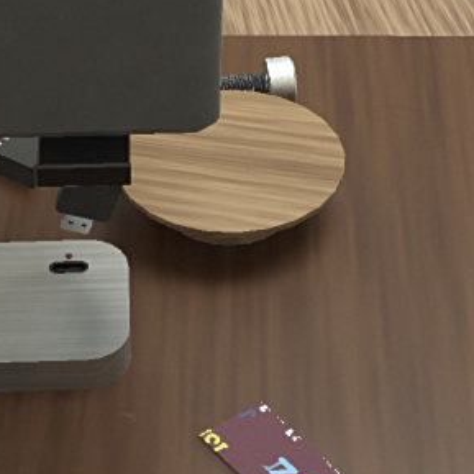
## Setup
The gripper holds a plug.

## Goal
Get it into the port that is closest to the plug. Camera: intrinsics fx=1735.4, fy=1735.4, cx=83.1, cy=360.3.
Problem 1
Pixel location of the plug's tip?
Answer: [73, 228]
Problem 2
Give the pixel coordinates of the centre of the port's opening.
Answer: [68, 267]
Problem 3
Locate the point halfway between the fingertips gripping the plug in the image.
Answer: [92, 177]
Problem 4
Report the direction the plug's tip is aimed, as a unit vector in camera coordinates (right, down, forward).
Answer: [-0.28, 0.60, 0.75]
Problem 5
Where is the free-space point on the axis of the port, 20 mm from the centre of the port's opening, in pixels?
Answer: [65, 209]
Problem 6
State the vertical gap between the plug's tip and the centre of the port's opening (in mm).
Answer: 10
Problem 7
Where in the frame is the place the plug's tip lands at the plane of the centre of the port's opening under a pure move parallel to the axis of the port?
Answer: [75, 257]
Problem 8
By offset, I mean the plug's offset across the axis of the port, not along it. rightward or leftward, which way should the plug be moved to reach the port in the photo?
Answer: leftward
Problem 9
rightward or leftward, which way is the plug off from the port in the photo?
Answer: rightward
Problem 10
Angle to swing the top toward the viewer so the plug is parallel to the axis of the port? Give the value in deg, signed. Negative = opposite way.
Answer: -7.9
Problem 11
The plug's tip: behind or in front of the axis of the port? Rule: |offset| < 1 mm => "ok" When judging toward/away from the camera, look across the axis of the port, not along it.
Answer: behind
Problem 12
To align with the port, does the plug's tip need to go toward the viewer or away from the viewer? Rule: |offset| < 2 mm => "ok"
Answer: toward
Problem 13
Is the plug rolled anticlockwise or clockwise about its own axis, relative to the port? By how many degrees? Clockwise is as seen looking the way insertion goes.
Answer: 0.2 degrees clockwise
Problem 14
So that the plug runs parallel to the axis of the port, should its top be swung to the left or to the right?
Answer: left
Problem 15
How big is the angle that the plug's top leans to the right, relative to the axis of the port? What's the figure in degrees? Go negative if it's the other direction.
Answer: 18.6
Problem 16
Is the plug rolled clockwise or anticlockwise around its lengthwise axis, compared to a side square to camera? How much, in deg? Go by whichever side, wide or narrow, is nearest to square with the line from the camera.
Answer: 15.4 degrees anticlockwise
